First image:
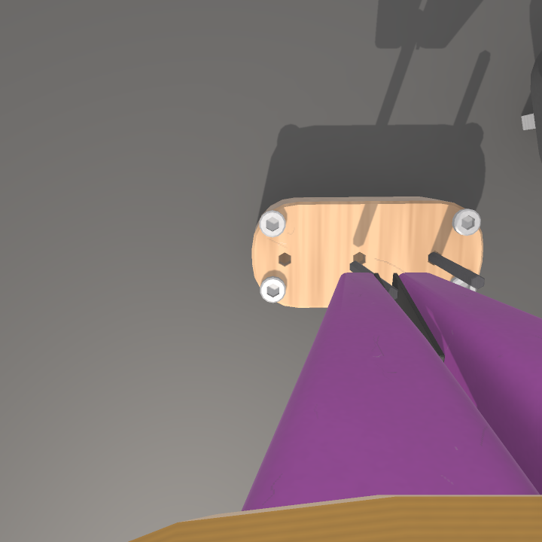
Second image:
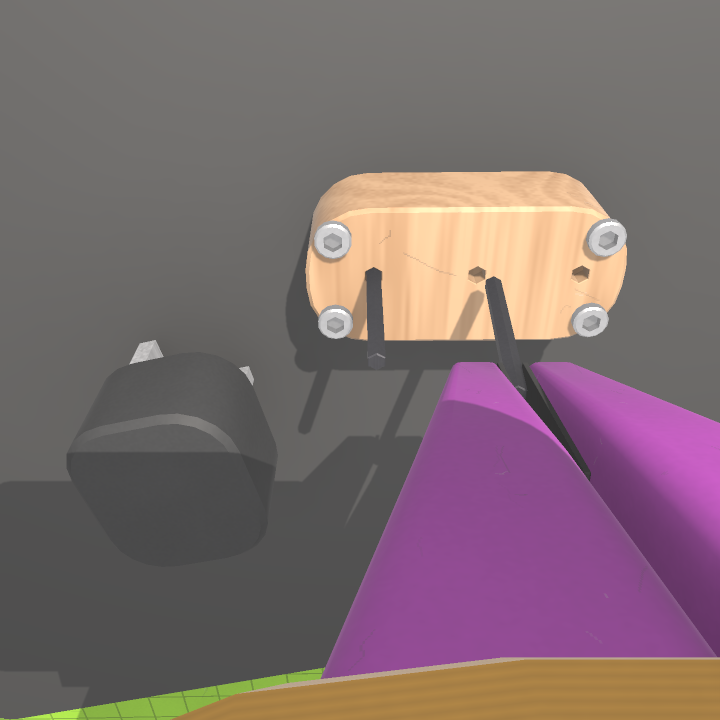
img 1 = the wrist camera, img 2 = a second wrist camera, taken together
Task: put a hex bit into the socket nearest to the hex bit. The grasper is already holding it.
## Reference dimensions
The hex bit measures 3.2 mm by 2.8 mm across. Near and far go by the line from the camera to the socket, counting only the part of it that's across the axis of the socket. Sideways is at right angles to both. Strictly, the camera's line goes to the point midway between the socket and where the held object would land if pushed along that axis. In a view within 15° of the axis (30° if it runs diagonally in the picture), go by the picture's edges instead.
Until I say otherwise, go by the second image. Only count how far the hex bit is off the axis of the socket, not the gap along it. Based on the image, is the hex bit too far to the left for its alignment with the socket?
No

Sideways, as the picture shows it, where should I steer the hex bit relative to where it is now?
Further left

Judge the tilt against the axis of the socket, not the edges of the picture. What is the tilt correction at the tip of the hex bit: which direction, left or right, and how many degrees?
Left, 3.3°

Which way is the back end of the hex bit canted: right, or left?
It's canted left.
